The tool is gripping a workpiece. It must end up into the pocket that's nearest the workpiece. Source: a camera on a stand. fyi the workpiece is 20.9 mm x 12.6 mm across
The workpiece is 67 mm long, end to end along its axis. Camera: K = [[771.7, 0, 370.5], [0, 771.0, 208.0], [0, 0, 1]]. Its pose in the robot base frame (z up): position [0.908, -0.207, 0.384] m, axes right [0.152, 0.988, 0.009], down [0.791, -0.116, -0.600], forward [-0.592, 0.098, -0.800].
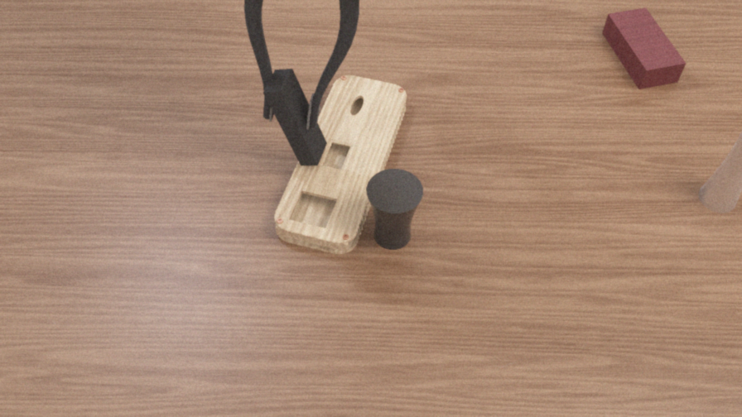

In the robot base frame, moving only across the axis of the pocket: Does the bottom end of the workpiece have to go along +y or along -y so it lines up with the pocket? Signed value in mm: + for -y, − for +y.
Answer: -14.8
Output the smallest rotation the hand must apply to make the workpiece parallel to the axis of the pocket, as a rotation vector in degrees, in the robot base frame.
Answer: [-16, 8, 0]
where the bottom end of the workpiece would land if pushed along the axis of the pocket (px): [314, 157]
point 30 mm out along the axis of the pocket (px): [335, 123]
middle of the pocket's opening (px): [336, 154]
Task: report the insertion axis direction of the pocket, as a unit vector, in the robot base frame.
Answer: [0.00, 0.00, -1.00]
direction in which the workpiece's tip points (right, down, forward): [0.29, 0.64, 0.71]
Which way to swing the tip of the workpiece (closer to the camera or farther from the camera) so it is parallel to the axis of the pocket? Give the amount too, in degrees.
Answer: 6.6 degrees farther
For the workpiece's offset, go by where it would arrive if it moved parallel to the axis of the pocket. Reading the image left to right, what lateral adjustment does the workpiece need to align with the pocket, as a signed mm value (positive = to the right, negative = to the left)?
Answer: +14.7 mm
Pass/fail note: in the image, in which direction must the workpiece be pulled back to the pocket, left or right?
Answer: Right
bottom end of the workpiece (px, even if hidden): [314, 155]
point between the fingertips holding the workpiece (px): [290, 120]
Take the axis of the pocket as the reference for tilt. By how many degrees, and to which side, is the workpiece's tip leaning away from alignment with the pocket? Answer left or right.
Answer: 16.7 degrees, right
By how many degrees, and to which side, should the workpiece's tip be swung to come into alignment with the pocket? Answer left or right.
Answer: 16.7 degrees, left
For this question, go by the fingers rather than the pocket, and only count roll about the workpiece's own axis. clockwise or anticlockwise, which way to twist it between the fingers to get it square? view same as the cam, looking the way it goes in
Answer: anticlockwise
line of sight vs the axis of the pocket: 40.9 degrees
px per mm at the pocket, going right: 1.5
